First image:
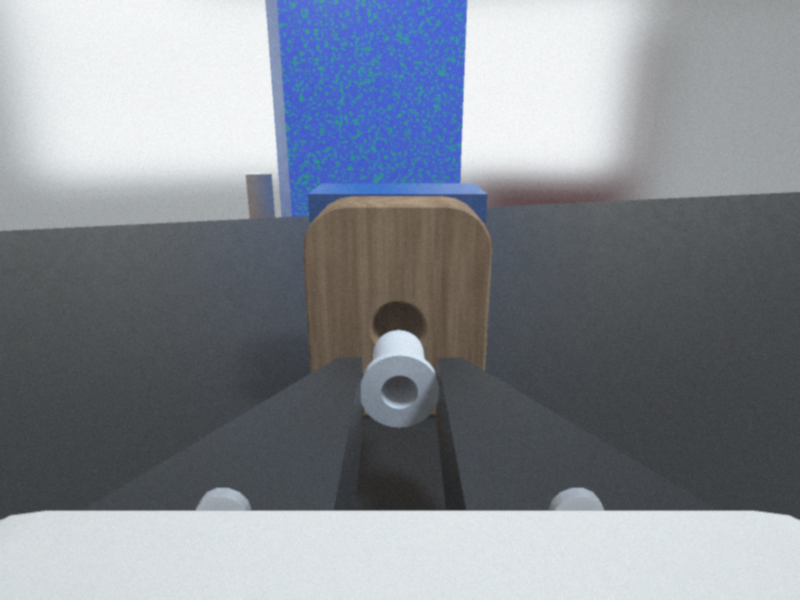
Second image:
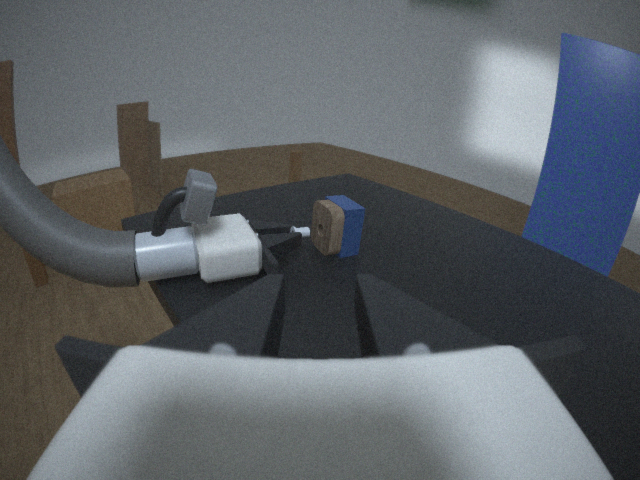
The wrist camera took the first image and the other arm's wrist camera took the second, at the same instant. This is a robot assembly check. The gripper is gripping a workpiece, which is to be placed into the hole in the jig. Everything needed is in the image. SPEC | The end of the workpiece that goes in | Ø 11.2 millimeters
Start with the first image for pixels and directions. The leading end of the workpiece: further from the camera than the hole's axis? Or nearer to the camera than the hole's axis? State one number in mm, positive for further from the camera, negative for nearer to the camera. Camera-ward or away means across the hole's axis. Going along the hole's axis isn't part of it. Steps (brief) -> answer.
The first image: tip at (398, 354), hole at (398, 328)
The second image: tip at (307, 231), hole at (320, 230)
Let g be the gap along the axis, d the offset away from the first image's camera, and s the offset to the right in the first image
s ≈ 0.1 mm
In the first image it looks 5.8 mm out along the axis: 0.38 g + 0.93 d = 5.8
In the second image it looks 14.3 mm out along the axis: 0.89 g + 0.21 d - 0.4 s = 14.3
Solving: g = 16.2 mm, d = -0.4 mm
Final answer: -0.4
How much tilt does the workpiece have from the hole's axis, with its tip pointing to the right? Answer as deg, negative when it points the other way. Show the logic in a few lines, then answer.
Tip at (398, 354)
10 mm back along its center line: (398, 373)
If it were straight, that would be at (398, 374)
The difference has a component of 0.8 px to the right
At about 4.89 px/mm, that's 0.8 / 4.89 = 0.2 mm
Its back end leans asin(0.2 / 10) = 1° that way, so its tip points to the left
Final answer: -1
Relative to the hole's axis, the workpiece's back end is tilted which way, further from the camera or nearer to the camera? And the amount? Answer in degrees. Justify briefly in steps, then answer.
If it were straight, the workpiece would be seen about 25° from end-on
It's seen about 23° from end-on
Its back end leans 25 - 23 = 2° nearer to the camera, so its tip points further from the camera
Final answer: 2° nearer
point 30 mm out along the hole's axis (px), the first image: (397, 385)
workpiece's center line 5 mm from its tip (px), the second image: (303, 232)
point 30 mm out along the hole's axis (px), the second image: (296, 233)
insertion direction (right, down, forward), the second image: [0.88, -0.14, 0.45]
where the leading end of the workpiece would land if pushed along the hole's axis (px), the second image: (320, 230)
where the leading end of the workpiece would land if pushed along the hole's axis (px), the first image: (398, 326)
